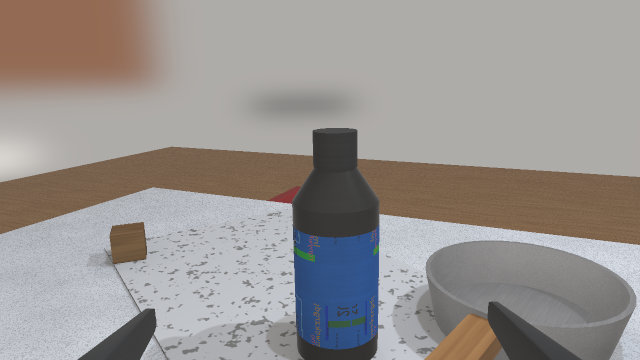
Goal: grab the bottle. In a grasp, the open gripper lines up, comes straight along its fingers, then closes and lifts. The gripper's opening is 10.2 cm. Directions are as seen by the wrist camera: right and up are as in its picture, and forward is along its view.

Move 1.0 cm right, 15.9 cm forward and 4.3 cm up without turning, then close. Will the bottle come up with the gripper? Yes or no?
Yes

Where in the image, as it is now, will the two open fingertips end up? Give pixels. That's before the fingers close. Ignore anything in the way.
(259, 178) and (411, 175)

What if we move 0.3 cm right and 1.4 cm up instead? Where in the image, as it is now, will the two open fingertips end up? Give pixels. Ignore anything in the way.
(167, 272) and (499, 266)

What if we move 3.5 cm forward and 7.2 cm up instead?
(190, 103) and (452, 98)

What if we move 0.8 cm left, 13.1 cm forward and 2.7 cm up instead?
(223, 204) and (390, 201)
